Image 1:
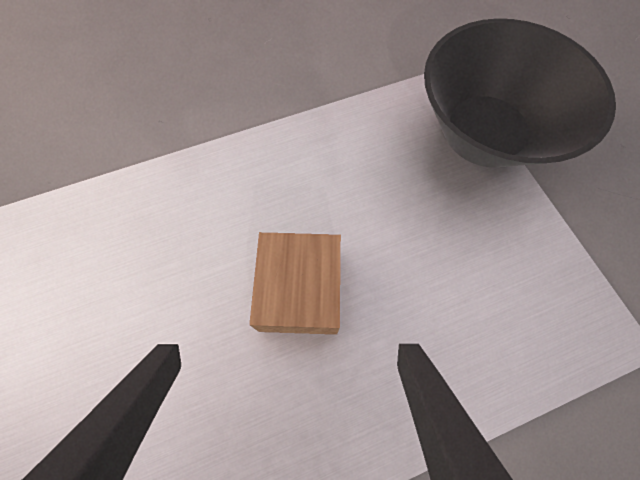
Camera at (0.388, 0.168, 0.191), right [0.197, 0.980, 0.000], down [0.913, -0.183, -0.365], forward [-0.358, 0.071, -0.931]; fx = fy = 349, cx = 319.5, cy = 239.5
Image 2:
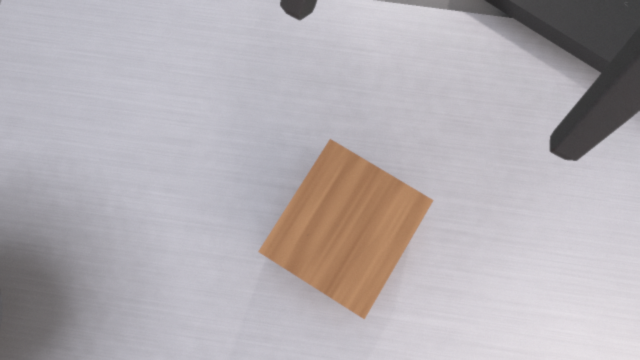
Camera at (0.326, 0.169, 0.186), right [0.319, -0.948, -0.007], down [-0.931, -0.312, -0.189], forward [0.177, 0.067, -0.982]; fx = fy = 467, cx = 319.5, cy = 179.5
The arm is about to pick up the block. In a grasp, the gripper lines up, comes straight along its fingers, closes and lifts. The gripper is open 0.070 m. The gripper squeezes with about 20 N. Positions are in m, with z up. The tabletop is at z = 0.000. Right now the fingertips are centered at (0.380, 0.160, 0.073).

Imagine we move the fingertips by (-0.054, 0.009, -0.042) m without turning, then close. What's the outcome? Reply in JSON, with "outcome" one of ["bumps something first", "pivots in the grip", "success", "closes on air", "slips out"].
{"outcome": "closes on air"}
